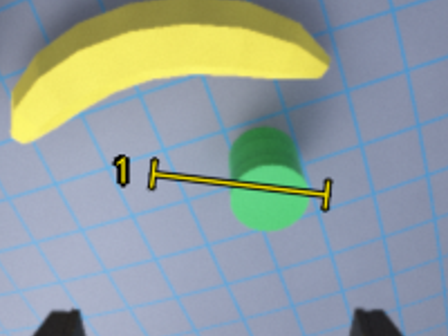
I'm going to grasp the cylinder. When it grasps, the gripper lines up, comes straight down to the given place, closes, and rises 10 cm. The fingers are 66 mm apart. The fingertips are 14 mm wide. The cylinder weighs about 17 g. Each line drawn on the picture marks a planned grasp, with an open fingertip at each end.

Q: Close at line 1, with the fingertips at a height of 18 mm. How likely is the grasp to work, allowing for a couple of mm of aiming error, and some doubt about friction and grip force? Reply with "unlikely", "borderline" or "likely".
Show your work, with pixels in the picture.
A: Open fingertips: [153, 174] and [326, 194]
Way in: clear.
The fingers overlap it by 13 mm from their tips.
Width at the pads: 27 mm
Once gripped, the pads press on it head-on.
Weight: about 17 g
Center of mass: [266, 177], 3 mm horizontally from the middle of where it's gripped
The pads can hold that.
Answer: likely
